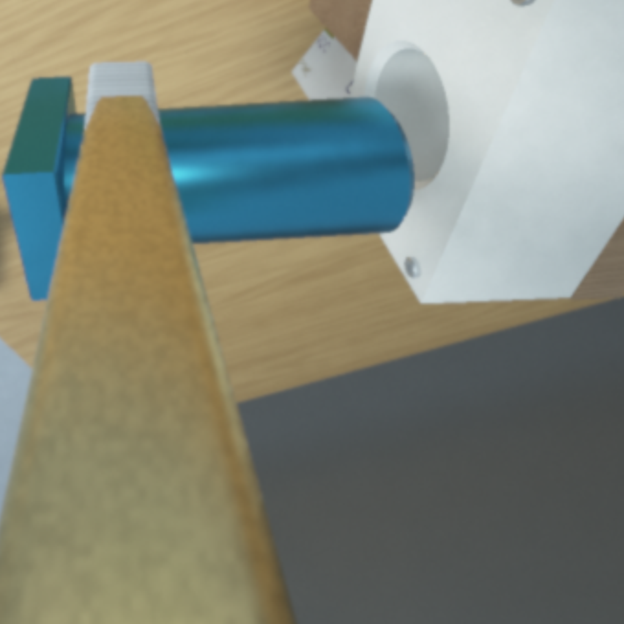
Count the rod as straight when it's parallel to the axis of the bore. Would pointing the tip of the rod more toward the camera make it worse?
Yes

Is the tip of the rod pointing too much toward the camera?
Yes

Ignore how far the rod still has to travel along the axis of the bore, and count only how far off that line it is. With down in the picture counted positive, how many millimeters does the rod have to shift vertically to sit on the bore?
-10.8 mm

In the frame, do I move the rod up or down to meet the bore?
up

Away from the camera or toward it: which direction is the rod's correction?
Away from the camera.

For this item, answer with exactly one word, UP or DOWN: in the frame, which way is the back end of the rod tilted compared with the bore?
DOWN

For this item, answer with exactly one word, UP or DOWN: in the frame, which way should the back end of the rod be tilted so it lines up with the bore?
UP

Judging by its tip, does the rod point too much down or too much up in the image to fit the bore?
up
